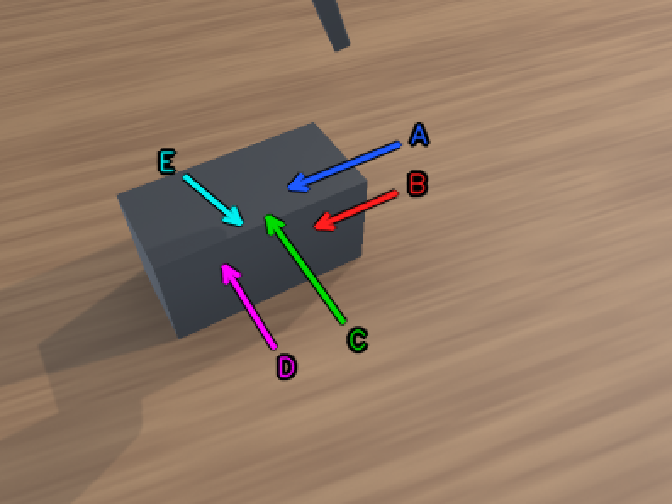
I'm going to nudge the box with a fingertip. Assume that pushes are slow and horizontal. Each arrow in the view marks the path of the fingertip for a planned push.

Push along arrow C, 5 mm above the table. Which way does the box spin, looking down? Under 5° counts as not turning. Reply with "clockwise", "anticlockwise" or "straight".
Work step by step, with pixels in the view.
The push goes from (343, 321) to (268, 217).
In the view, it goes mostly up.
The center of mass is at (248, 227). Projected to the push's height, it's at (252, 254).
The push's line passes right of the center of mass.
Pushing up, right of the center of mass, turns it counterclockwise.
Answer: anticlockwise
